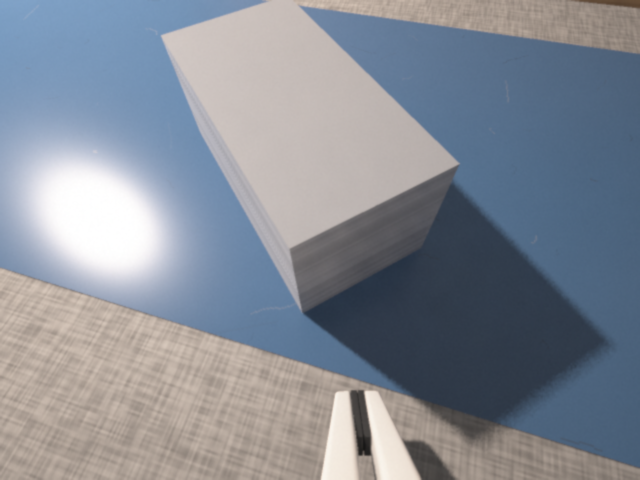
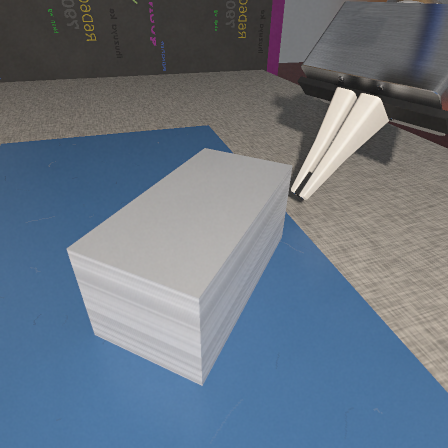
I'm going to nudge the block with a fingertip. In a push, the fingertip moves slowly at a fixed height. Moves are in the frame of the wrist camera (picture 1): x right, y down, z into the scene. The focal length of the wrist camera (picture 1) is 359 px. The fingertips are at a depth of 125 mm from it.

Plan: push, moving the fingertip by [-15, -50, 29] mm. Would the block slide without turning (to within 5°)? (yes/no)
yes

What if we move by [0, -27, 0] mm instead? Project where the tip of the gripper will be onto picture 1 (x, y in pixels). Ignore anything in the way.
[357, 321]

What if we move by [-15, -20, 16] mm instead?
[314, 328]

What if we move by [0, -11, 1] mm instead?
[356, 366]

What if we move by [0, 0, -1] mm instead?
[357, 399]

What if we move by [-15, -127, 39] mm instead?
[315, 81]

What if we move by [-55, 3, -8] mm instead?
[190, 416]
